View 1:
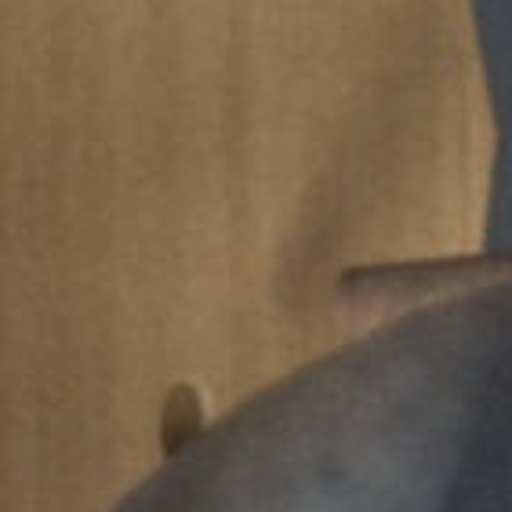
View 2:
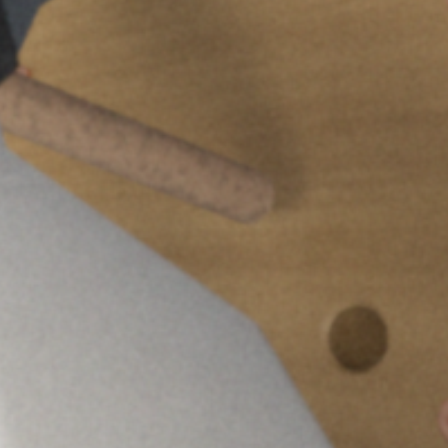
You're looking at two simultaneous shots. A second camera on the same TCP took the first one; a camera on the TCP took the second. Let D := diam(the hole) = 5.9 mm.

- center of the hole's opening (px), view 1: (187, 424)
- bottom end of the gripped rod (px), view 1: (352, 302)
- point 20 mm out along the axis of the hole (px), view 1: (474, 404)
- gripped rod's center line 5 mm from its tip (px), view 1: (416, 295)
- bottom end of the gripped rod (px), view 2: (250, 197)
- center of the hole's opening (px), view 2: (353, 336)
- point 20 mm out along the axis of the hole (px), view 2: (198, 272)
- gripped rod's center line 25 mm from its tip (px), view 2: (54, 118)
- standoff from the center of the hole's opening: 6.3 mm
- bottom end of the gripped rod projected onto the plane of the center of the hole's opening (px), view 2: (293, 216)
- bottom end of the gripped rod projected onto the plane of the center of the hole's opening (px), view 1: (269, 308)
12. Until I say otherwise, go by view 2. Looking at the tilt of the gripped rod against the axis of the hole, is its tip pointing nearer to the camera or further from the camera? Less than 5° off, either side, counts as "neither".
neither
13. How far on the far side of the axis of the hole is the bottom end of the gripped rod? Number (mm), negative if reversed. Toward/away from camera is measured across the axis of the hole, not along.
+10.6
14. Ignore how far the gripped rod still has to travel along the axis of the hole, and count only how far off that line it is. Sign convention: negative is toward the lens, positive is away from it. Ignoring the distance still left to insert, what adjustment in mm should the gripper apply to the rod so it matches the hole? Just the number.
-10.6
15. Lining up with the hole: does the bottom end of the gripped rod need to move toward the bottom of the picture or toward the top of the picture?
down
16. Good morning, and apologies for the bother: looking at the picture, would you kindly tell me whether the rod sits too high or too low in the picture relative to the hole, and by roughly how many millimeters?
Too high, by 8.3 mm
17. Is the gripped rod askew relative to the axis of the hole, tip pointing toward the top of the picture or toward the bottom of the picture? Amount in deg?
up, 2°
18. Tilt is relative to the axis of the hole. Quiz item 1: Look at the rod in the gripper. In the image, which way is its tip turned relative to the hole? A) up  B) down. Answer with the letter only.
A
